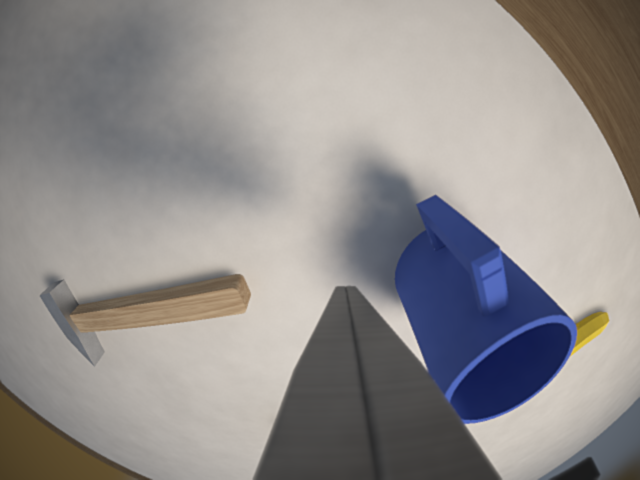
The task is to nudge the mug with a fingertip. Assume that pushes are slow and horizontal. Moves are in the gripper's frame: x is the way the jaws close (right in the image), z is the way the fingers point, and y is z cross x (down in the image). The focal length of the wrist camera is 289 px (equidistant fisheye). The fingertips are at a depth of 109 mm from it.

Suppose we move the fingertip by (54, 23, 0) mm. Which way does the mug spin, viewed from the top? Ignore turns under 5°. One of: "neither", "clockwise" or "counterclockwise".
neither

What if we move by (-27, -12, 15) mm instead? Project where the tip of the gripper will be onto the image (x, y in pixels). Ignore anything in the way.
(275, 247)

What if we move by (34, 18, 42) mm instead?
(398, 272)

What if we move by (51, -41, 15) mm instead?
(466, 180)
